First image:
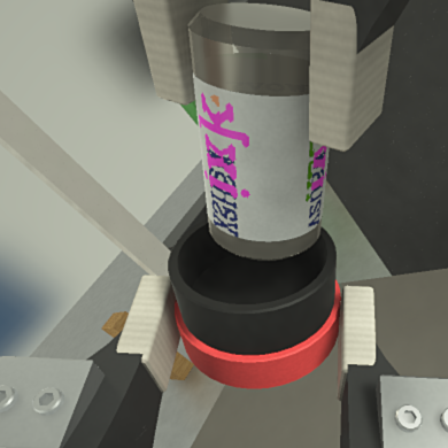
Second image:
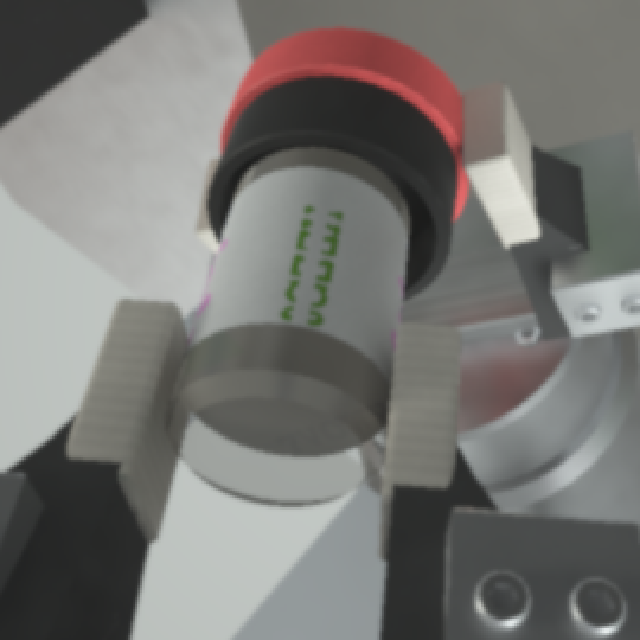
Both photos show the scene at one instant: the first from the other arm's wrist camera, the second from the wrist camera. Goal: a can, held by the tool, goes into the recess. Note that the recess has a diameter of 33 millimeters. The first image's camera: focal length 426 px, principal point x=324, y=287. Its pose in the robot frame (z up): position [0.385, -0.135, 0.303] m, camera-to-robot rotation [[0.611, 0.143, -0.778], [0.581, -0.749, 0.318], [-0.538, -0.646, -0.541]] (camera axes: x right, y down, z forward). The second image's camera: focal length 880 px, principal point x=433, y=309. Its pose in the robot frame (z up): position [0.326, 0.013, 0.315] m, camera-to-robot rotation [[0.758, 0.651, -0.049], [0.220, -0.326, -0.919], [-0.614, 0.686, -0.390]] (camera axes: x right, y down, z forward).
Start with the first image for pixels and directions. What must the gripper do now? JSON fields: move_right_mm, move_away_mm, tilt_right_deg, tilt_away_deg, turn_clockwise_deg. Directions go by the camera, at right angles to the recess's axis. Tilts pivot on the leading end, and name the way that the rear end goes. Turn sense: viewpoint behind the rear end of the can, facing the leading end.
{"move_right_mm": -3.2, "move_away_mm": -4.8, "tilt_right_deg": -5, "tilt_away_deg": -1, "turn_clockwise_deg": 0}

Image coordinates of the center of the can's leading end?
x=265, y=232

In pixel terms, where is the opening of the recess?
x=253, y=251

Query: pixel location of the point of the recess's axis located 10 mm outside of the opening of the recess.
x=248, y=213

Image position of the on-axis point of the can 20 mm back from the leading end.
x=265, y=148

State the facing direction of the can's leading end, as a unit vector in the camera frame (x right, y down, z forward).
[-0.09, 0.74, 0.66]

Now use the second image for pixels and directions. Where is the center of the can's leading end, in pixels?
x=324, y=210

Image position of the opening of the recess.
x=328, y=232

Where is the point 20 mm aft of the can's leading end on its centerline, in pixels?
x=303, y=310

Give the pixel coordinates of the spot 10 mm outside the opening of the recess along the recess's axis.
x=315, y=280

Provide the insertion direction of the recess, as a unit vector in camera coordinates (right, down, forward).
[0.10, -0.75, 0.66]

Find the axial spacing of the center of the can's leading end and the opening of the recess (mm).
2

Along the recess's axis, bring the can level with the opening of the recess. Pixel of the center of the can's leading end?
x=326, y=203

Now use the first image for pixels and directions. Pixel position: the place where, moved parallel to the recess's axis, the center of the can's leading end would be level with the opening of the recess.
x=266, y=237
